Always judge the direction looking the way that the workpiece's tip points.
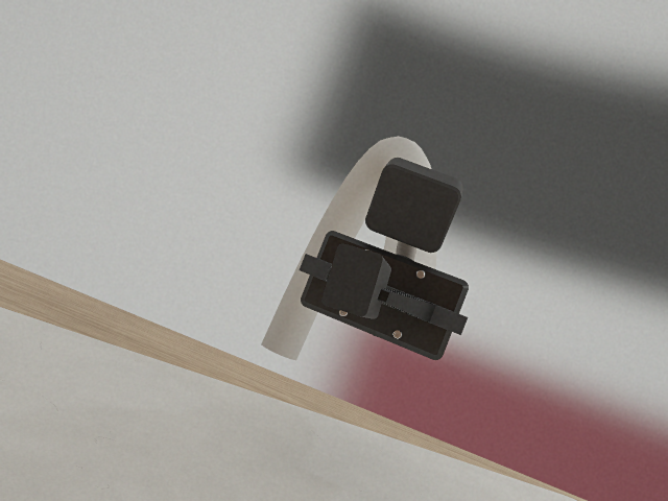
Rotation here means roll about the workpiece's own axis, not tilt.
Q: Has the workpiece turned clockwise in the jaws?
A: yes

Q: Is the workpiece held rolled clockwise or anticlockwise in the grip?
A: clockwise
